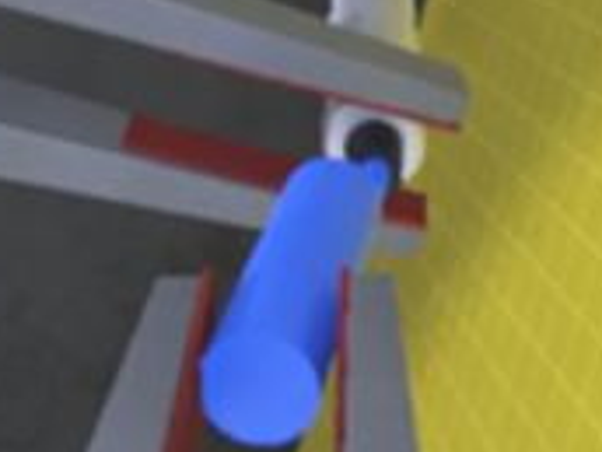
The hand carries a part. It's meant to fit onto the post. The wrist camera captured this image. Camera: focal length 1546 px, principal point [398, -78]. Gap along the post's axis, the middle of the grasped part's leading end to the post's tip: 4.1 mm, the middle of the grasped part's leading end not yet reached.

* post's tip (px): [374, 193]
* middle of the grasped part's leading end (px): [333, 202]
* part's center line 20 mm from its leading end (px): [299, 286]
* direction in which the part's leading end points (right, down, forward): [0.13, -0.26, 0.96]
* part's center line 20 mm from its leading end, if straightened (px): [329, 289]
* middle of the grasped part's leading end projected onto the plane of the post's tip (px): [334, 186]

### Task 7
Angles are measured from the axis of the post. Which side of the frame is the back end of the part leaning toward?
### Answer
Left

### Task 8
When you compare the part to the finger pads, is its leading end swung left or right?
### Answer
right

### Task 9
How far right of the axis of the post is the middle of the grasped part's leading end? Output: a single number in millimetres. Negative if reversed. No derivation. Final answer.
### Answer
-4.7

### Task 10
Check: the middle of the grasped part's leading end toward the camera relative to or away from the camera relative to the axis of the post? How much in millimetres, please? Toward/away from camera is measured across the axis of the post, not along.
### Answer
0.8 mm toward

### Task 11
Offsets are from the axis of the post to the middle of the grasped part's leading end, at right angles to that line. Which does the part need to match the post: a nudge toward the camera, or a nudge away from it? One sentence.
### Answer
It needs a nudge away from the camera.
